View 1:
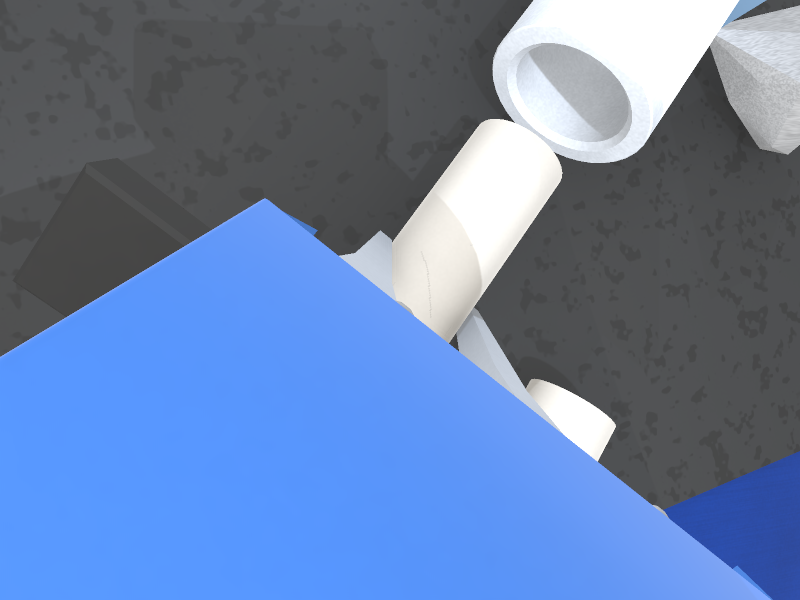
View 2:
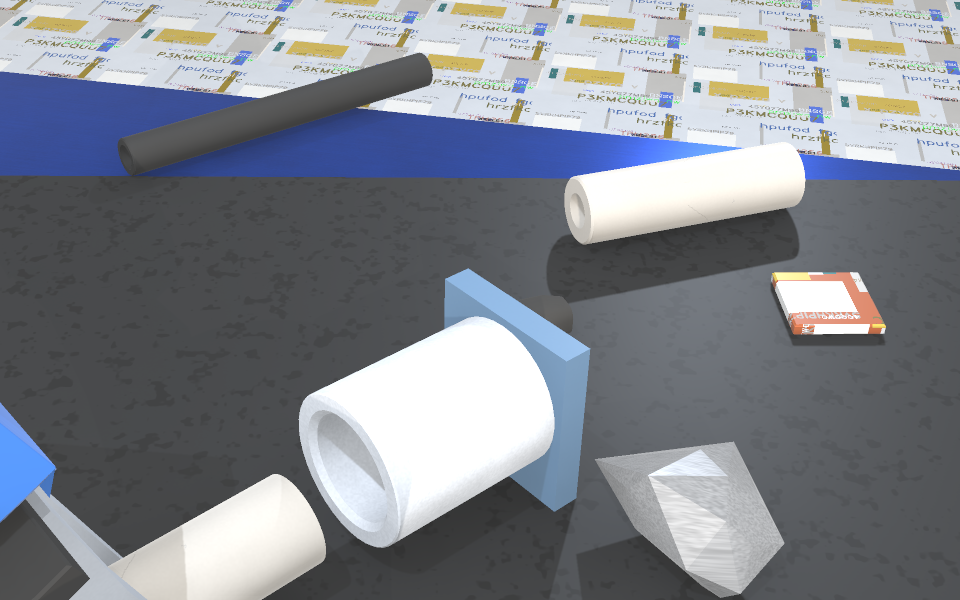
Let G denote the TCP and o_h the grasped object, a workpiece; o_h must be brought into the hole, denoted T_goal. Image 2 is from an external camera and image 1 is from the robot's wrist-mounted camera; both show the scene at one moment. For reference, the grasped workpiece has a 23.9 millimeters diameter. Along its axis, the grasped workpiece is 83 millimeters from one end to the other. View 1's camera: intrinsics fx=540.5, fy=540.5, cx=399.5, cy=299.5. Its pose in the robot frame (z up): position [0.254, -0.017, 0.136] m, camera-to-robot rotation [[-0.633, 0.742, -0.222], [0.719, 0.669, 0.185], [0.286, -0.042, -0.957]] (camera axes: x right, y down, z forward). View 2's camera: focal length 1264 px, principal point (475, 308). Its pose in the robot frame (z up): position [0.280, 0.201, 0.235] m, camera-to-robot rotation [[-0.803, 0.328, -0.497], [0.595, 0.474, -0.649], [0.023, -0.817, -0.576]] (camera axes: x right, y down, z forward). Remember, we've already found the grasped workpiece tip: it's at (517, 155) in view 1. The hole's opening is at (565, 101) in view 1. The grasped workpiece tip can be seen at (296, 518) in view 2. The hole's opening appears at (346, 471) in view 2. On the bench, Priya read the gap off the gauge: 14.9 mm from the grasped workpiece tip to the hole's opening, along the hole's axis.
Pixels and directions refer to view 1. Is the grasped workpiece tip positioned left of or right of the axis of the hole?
left
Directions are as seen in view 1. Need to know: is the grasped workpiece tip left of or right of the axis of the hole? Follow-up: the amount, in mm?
left, 1.8 mm
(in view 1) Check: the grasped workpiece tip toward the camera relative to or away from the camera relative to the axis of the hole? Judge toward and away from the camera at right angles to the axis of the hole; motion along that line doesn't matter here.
away
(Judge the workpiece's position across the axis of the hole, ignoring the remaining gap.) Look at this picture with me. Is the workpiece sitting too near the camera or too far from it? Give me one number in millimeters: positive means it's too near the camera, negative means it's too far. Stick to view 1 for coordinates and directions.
-6.4 mm
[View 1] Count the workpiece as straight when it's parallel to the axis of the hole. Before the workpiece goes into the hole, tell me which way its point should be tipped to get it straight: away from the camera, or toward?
Away
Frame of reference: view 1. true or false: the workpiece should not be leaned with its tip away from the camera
false
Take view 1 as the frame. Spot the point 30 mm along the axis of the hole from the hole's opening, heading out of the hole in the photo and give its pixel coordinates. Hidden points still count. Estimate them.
(497, 197)
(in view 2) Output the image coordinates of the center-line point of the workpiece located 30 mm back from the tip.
(186, 583)
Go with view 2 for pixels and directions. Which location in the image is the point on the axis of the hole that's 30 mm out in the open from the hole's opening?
(239, 528)
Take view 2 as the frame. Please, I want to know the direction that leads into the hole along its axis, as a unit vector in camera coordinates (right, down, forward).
[0.76, -0.36, 0.55]
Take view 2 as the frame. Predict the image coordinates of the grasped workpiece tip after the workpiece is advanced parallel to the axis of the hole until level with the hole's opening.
(346, 491)
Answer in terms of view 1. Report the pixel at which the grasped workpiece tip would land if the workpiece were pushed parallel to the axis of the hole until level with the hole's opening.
(549, 111)
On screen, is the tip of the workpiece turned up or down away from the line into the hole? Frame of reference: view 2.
up
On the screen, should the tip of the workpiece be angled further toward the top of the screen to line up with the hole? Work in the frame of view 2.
No
